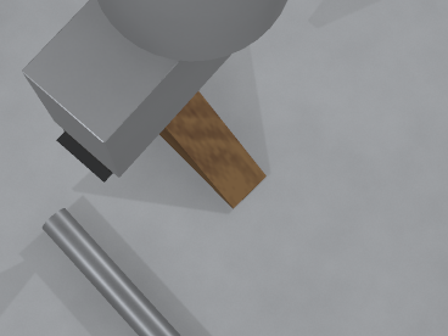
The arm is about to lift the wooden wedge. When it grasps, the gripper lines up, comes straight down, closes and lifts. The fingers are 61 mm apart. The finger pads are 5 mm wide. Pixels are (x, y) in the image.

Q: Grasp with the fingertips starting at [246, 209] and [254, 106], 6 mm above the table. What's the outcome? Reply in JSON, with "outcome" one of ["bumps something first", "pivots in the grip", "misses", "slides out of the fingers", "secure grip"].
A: {"outcome": "slides out of the fingers"}
